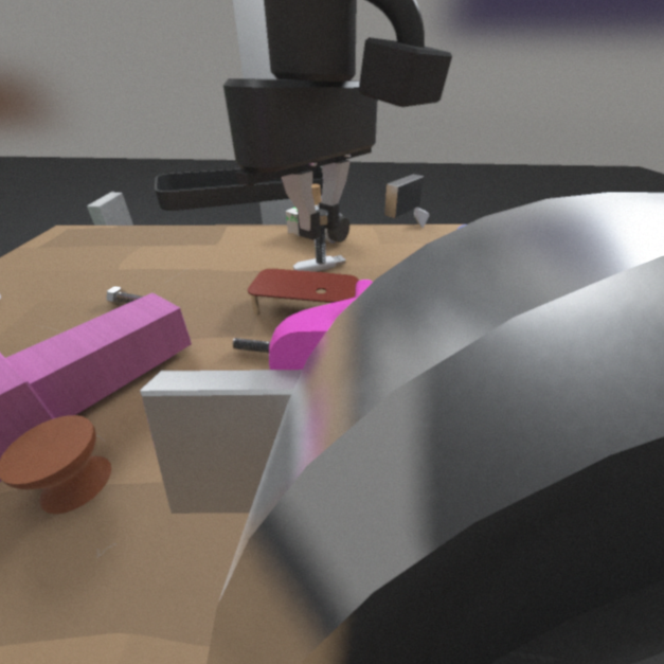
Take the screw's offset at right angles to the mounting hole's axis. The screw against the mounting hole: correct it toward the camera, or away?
toward the camera
